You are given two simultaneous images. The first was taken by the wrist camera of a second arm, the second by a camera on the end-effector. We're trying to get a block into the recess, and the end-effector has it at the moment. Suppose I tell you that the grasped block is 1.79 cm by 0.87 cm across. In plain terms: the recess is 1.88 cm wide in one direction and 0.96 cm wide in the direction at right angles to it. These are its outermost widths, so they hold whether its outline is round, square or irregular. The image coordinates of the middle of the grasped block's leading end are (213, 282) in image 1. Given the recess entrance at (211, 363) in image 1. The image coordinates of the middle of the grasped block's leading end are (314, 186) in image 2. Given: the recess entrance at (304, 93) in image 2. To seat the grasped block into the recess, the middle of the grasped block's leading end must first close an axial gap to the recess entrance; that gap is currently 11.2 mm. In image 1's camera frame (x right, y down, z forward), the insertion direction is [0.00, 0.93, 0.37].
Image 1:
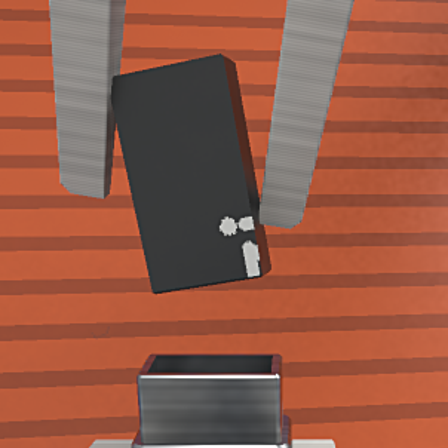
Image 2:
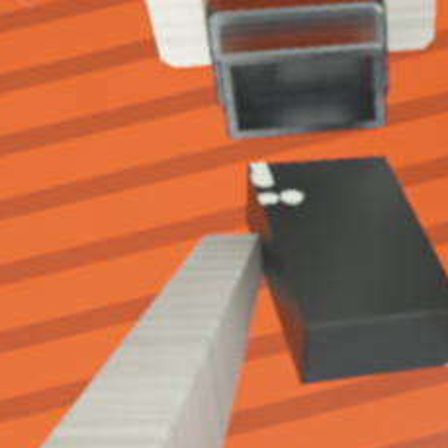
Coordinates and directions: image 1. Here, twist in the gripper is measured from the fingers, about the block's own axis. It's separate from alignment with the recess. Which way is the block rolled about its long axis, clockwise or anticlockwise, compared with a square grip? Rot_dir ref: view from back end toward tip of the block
Clockwise

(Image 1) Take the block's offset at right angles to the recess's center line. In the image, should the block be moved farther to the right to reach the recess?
No

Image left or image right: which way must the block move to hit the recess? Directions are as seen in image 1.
Image left

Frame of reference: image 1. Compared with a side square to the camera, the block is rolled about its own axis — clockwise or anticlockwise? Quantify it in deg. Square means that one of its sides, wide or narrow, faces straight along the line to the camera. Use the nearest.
Clockwise, 14°

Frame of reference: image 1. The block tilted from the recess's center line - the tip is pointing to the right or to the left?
Right

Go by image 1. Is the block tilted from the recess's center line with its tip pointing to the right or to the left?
Right

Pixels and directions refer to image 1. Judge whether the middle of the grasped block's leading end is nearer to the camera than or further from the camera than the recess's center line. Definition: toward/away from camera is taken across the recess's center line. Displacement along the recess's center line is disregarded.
Further

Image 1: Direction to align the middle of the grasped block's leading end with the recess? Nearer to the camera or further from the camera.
Nearer

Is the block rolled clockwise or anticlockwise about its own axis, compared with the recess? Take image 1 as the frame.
Clockwise

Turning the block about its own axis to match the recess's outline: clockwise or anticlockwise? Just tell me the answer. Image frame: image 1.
Anticlockwise

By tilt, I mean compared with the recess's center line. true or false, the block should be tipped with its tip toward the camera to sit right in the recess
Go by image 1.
false

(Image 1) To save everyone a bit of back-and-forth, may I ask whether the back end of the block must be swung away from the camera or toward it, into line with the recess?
Toward
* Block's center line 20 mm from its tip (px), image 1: (188, 153)
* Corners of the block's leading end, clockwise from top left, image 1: (152, 295), (168, 288), (272, 271), (262, 277)
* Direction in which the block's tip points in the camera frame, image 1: [0.17, 0.95, 0.27]
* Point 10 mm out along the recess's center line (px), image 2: (308, 127)
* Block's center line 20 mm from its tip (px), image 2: (354, 279)
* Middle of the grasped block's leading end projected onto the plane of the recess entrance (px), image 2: (310, 146)
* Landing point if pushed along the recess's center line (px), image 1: (216, 350)

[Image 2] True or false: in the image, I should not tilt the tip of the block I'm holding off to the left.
True
